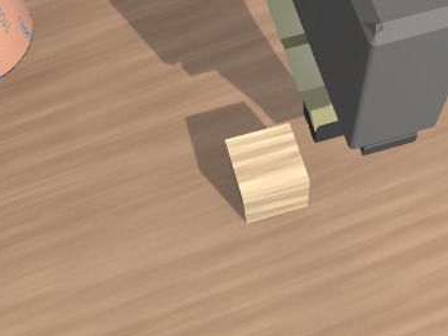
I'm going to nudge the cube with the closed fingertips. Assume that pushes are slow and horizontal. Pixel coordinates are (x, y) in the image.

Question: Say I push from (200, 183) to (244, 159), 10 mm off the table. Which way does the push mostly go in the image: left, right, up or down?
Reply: right

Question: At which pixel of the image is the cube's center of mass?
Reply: (267, 174)

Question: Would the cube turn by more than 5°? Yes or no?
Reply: Yes
